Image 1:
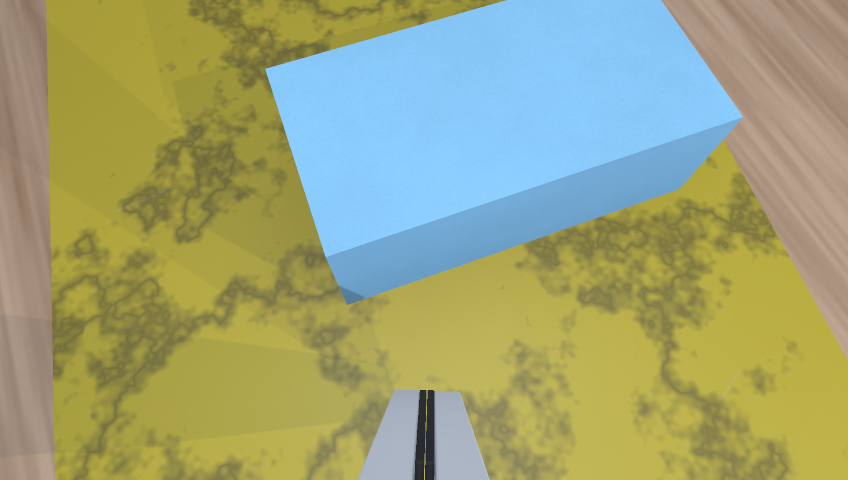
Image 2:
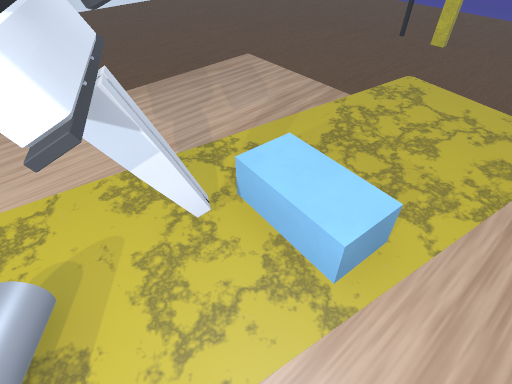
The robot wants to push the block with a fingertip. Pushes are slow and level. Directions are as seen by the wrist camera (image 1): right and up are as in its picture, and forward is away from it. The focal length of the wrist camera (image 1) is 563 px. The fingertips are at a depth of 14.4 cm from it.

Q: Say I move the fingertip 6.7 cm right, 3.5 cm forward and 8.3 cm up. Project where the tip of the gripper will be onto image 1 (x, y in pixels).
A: (637, 118)

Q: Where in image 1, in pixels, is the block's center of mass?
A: (491, 134)

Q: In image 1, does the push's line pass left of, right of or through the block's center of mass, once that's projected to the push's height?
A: Right of it

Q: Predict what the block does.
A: It slides, and turns counterclockwise by about 20° (seen from above).
